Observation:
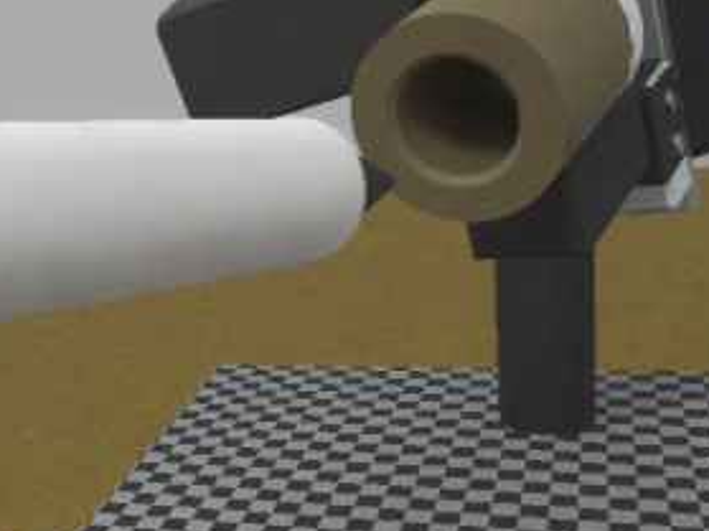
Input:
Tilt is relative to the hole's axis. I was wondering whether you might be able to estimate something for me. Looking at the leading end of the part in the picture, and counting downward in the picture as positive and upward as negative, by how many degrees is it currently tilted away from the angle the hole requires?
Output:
+18.9°
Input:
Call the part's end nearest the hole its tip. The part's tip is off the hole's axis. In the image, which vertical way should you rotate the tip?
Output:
Up
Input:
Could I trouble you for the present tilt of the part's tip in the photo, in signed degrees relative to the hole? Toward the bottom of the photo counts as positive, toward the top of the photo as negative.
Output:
+18.9°
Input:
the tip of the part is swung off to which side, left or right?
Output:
right
